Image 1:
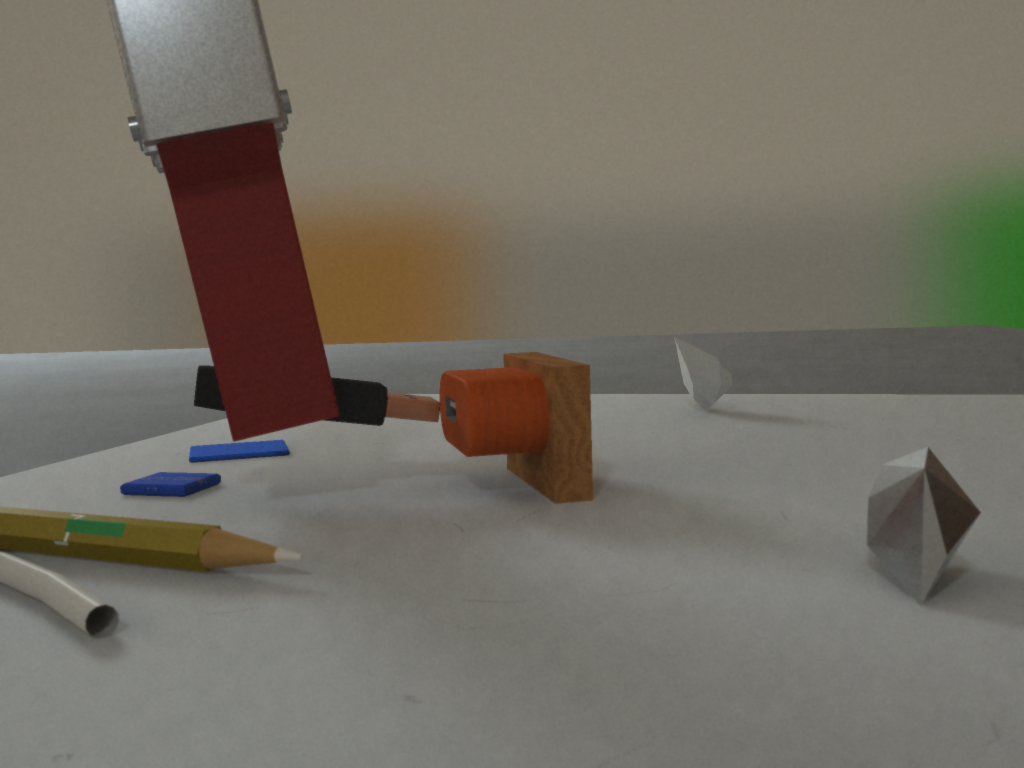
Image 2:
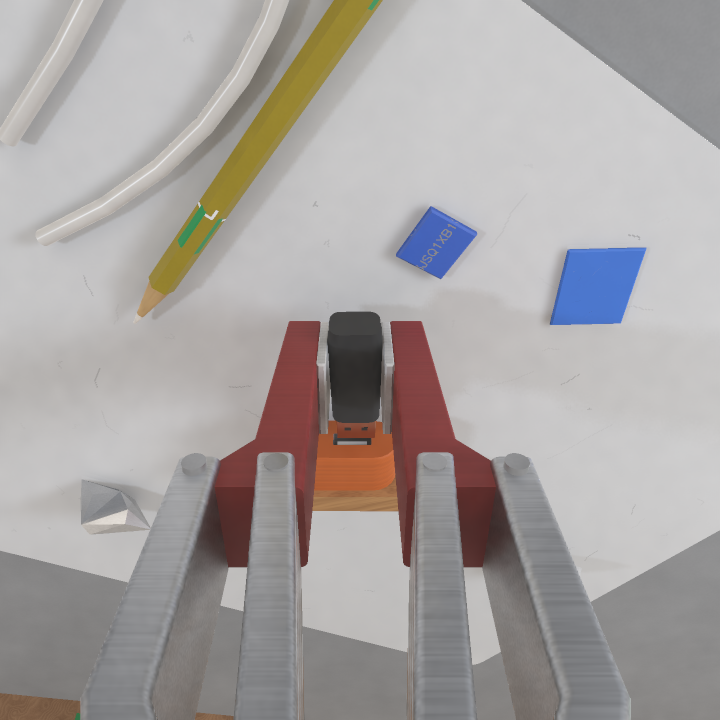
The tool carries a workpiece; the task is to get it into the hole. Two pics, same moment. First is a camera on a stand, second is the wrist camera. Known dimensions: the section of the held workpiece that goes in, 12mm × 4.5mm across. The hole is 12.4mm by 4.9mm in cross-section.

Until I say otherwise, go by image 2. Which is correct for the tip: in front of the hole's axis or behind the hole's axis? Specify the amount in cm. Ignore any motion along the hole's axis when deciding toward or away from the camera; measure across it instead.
0.00 cm
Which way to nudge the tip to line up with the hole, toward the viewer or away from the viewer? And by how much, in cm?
0.00 cm
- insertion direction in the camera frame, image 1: [0.97, -0.06, 0.23]
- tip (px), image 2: (356, 432)
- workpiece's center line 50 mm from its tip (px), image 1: (205, 386)
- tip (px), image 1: (434, 409)
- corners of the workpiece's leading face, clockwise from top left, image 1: (431, 396), (440, 402), (438, 422), (428, 416)
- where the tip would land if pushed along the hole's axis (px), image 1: (449, 408)
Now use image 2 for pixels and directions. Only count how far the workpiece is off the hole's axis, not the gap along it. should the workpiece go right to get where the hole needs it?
no
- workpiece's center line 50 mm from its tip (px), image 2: (354, 328)
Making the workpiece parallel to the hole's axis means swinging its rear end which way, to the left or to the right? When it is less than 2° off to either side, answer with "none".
none
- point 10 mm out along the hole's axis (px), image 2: (352, 418)
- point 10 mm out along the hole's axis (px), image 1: (406, 411)
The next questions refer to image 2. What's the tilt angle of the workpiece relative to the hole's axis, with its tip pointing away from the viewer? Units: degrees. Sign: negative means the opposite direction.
9
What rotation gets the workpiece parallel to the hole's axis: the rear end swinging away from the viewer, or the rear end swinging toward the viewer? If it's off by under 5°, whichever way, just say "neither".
away
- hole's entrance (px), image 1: (450, 409)
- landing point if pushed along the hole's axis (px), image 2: (356, 439)
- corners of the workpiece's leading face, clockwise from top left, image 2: (337, 426), (374, 426), (375, 438), (337, 438)
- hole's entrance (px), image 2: (352, 439)
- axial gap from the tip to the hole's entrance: 0.34 cm
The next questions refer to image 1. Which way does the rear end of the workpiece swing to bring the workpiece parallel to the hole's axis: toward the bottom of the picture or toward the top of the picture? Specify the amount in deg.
down, 9°
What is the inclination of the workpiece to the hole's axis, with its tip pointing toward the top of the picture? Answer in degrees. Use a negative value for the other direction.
-9
